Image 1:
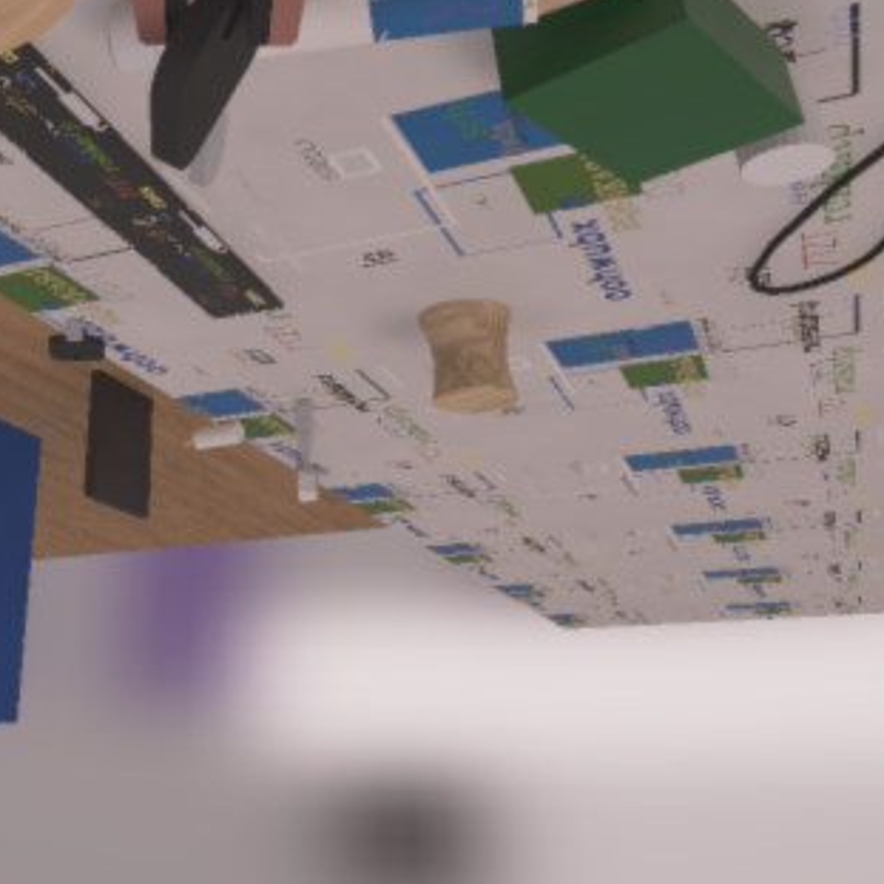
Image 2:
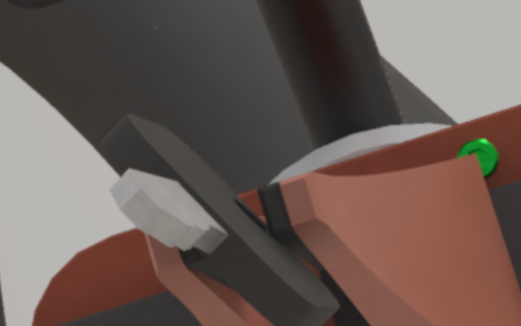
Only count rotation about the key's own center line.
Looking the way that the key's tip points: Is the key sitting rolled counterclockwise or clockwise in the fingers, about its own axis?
Clockwise

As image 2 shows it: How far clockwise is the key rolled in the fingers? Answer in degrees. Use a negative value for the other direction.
-27
